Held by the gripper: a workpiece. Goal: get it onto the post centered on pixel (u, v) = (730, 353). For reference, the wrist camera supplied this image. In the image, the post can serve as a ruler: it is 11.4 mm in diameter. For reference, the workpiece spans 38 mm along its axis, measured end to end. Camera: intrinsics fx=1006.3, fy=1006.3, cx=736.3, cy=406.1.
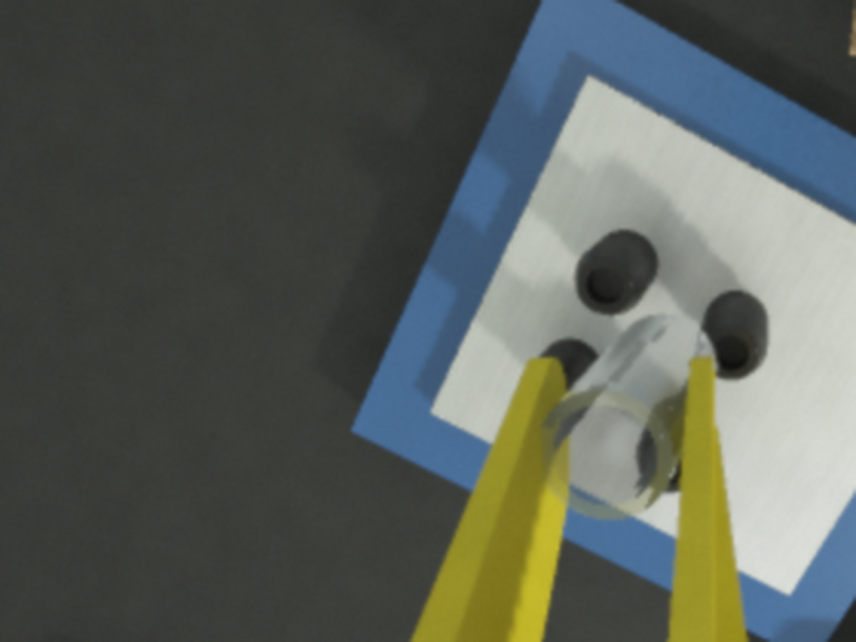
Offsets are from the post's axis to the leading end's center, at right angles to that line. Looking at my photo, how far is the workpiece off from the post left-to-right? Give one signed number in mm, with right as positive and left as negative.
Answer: -9 mm

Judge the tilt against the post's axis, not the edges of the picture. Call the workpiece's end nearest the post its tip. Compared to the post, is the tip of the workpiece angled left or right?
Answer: Right.
